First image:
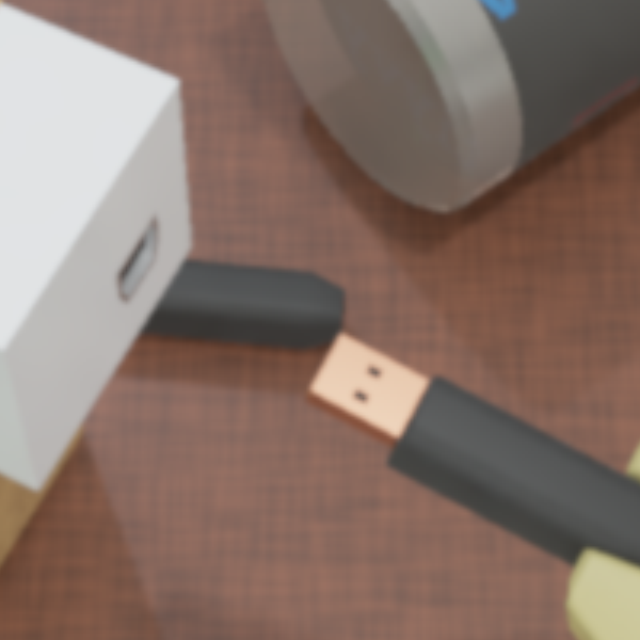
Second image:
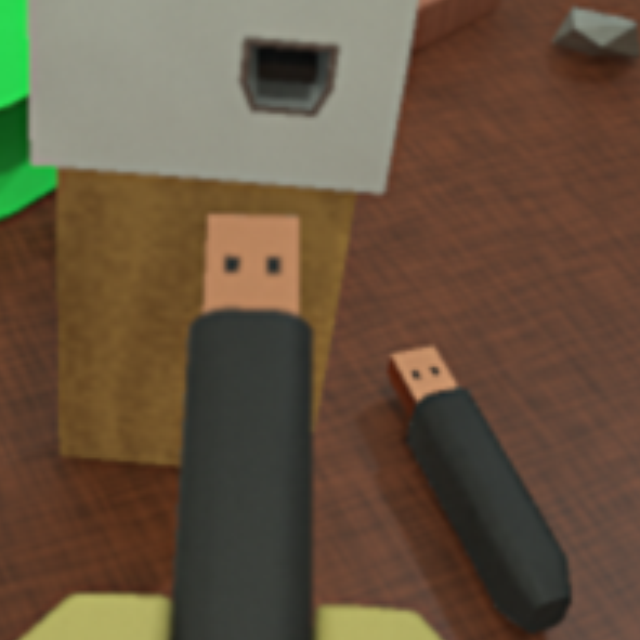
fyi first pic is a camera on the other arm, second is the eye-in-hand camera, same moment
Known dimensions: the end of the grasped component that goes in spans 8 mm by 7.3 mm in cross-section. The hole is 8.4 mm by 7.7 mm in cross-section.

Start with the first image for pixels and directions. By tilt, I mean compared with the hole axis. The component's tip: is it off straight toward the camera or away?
Toward, by 11°.
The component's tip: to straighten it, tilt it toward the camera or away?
Away, by 11°.
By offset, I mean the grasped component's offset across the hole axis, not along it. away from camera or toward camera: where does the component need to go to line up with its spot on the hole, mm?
away from camera, 1 mm
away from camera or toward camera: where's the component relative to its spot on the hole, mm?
toward camera, 1 mm
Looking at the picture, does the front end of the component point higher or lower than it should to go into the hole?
higher
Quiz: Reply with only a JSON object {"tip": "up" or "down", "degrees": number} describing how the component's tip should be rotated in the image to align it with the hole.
{"tip": "down", "degrees": 4}
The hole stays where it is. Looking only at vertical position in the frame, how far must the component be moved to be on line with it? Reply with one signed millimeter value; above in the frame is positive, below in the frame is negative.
+3 mm
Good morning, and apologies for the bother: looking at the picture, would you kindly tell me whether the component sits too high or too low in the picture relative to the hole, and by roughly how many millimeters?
Too low, by 3 mm
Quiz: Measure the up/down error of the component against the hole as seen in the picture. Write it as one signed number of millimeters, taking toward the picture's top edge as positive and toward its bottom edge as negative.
-3 mm
